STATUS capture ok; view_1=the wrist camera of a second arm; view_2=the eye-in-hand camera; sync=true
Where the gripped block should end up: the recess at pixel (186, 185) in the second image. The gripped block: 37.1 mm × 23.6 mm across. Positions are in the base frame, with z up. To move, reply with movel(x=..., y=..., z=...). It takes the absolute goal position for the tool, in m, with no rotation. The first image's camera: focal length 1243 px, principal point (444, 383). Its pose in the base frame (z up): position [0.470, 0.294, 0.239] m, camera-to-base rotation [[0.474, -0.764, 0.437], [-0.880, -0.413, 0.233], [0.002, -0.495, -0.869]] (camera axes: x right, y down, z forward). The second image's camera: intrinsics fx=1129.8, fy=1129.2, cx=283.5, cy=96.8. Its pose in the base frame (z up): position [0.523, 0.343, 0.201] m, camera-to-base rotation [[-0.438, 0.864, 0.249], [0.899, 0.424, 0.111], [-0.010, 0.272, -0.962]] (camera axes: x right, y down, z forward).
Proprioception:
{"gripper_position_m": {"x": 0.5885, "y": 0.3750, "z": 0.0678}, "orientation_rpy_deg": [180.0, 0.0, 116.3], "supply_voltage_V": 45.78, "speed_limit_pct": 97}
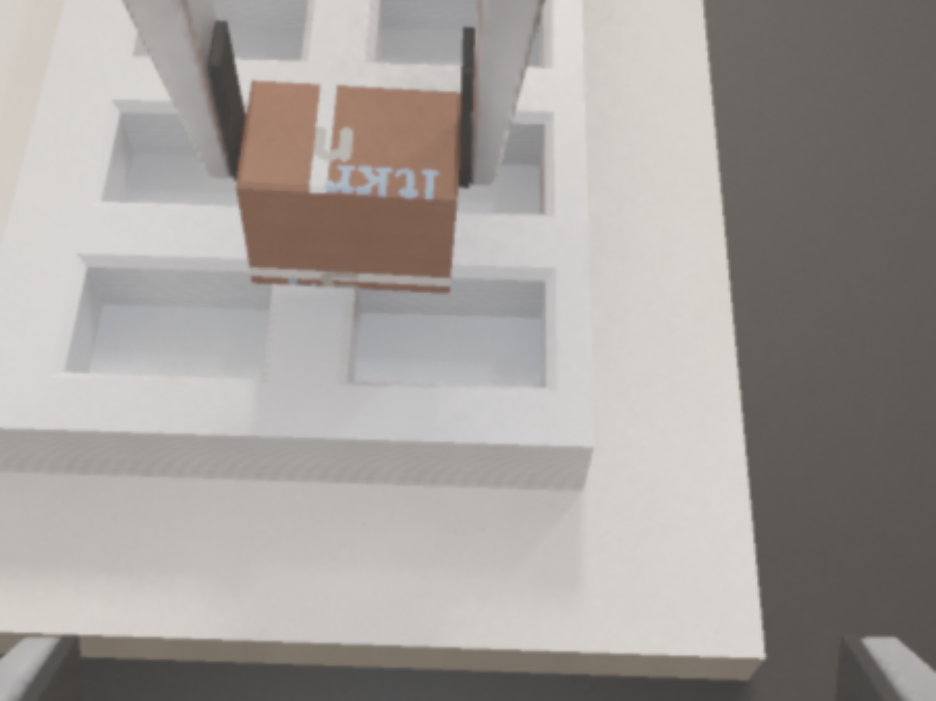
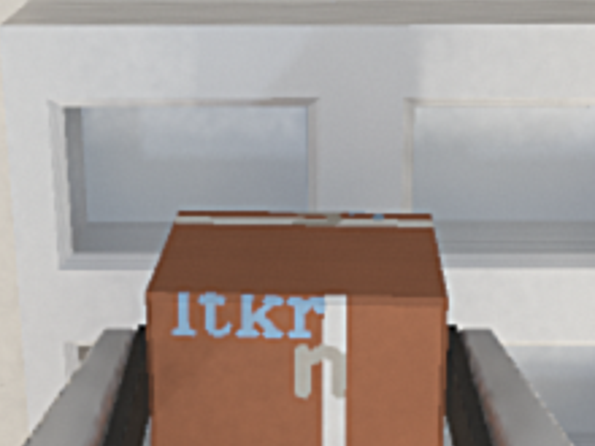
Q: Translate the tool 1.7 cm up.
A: movel(x=0.5885, y=0.3750, z=0.0848)
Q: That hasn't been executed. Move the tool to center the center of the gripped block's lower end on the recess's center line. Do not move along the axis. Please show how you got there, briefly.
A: Now at {"x": 0.5885, "y": 0.3750, "z": 0.0678}
Move by {"x": -0.0021, "y": -0.0216, "z": 0.0000}
x: 0.5885 - 0.0021 = 0.5864
y: 0.3750 - 0.0216 = 0.3534
z: 0.0678 + 0.0000 = 0.0678
Final answer: movel(x=0.5864, y=0.3534, z=0.0678)
